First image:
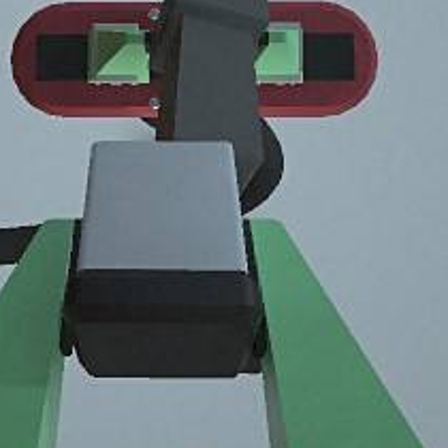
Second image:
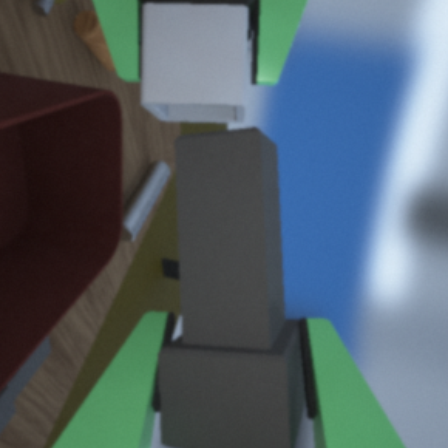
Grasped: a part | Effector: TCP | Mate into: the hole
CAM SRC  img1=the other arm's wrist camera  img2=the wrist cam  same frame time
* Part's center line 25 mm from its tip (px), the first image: x=205, y=106
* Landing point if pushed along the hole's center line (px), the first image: x=206, y=210
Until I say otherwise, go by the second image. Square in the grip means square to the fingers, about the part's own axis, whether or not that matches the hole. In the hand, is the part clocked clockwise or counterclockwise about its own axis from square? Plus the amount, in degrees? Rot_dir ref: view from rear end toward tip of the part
16 degrees counterclockwise
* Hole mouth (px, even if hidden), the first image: x=161, y=181
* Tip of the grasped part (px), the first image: x=203, y=179
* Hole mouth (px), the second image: x=197, y=113
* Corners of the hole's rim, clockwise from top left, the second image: x=152, y=104, x=233, y=107, x=235, y=121, x=168, y=119
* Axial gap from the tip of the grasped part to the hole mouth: 8.4 mm
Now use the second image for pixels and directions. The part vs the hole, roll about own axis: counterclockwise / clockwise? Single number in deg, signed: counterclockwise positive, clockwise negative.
16
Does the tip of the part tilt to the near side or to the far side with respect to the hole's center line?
Far side
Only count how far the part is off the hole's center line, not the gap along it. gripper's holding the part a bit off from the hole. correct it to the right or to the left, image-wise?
to the left
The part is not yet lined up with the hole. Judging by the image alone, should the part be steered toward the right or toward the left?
Toward the left
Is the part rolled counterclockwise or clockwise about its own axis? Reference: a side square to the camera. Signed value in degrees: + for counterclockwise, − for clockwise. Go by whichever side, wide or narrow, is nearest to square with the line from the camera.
17
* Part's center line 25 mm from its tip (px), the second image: x=233, y=232
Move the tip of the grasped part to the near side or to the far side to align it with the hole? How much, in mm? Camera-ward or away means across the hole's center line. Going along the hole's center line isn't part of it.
12.4 mm to the far side
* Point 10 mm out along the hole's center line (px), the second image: x=196, y=147
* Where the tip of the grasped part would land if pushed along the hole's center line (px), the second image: x=230, y=106
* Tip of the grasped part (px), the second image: x=229, y=138
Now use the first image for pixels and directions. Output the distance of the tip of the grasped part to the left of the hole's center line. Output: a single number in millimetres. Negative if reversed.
-9.5
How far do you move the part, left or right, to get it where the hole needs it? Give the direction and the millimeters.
9.5 mm left
